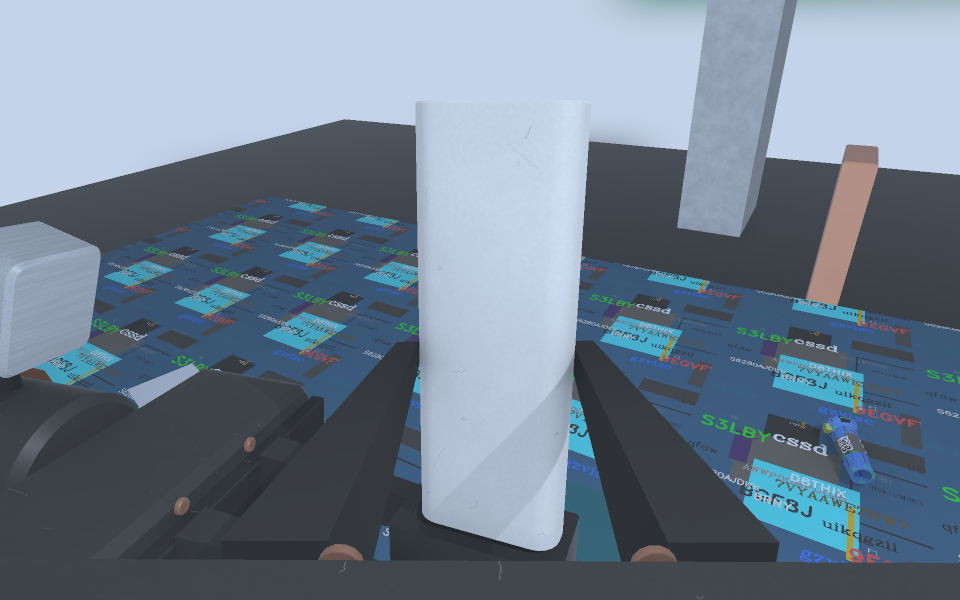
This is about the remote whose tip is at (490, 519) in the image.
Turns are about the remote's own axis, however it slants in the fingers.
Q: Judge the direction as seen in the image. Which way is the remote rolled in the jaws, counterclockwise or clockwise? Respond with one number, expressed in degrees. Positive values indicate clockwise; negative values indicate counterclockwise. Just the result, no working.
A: 20

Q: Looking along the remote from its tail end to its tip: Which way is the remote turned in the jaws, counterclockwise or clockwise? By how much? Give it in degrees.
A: clockwise, 20°
